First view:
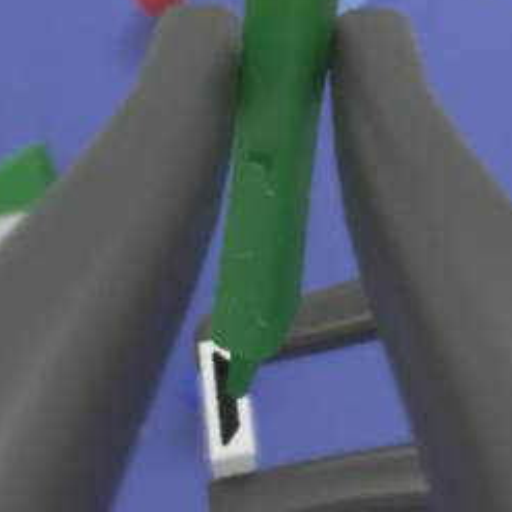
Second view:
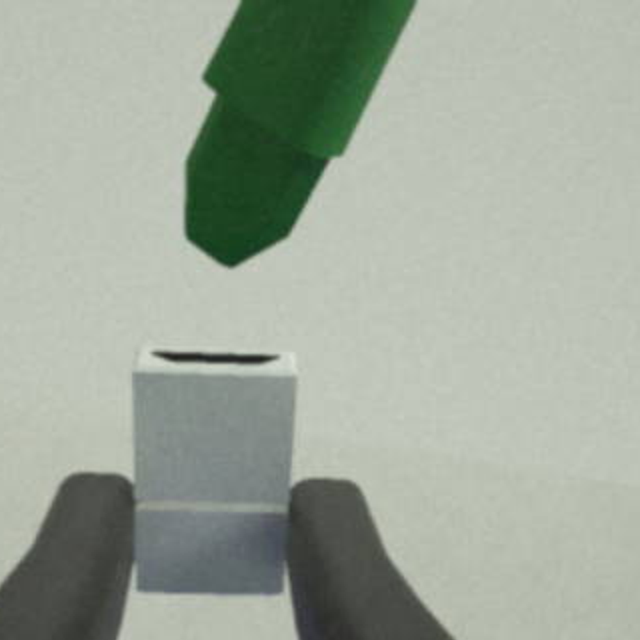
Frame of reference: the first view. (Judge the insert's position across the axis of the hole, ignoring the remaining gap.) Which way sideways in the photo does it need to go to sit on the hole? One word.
left
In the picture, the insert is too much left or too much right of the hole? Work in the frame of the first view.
Too much right
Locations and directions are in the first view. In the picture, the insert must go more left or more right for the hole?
More left
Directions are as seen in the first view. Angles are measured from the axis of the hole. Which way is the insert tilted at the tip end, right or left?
Left
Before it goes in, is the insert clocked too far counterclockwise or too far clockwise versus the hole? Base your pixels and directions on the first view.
clockwise
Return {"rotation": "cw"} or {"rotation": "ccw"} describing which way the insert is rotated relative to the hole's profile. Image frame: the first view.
{"rotation": "cw"}
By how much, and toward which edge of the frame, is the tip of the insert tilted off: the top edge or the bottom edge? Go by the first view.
25° toward the bottom edge
